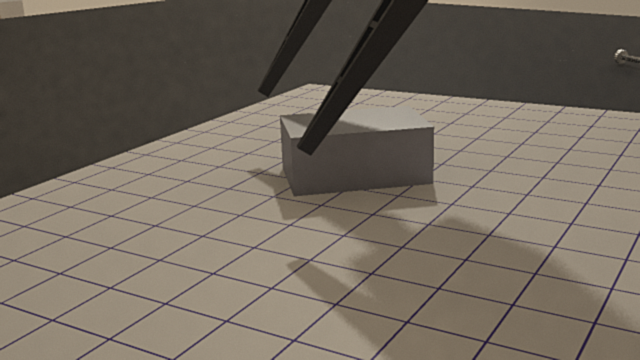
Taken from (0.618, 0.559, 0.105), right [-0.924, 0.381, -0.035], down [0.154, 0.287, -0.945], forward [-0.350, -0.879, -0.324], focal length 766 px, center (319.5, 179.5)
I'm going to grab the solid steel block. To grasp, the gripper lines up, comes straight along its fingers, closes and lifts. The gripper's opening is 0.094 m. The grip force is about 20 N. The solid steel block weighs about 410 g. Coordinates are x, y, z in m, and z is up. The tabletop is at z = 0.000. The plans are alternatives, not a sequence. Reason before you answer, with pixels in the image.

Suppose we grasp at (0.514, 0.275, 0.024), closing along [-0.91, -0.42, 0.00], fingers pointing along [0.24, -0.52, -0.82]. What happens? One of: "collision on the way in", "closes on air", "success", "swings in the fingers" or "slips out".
Open fingertips: (206, 156) and (369, 106)
Their height above the table: 0.024 m
Way in: clear.
The fingers overlap it by 0.003 m from their tips.
They meet a corner or a slope.
That's too steep for friction to hold.
Answer: slips out

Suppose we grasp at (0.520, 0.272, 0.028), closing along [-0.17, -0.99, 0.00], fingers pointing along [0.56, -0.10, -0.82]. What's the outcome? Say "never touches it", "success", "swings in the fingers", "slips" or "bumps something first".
Open fingertips: (263, 94) and (302, 149)
Their height above the table: 0.028 m
Way in: clear.
Between the pads: nothing. They close 0.004 m to the side of it.
Answer: never touches it

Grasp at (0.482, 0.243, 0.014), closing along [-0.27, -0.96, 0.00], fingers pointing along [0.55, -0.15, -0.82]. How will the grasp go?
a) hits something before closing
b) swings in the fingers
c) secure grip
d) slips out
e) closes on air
Open fingertips: (325, 100) and (354, 152)
Their height above the table: 0.014 m
Way in: a finger hits the solid steel block at (379, 129).
Answer: a
